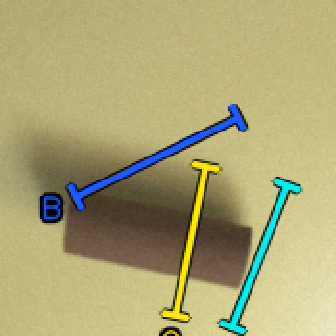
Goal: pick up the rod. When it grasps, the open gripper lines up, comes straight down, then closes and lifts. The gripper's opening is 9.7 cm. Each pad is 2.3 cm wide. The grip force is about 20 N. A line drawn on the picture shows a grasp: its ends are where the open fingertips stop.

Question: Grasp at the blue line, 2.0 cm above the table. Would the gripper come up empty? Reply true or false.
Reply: true
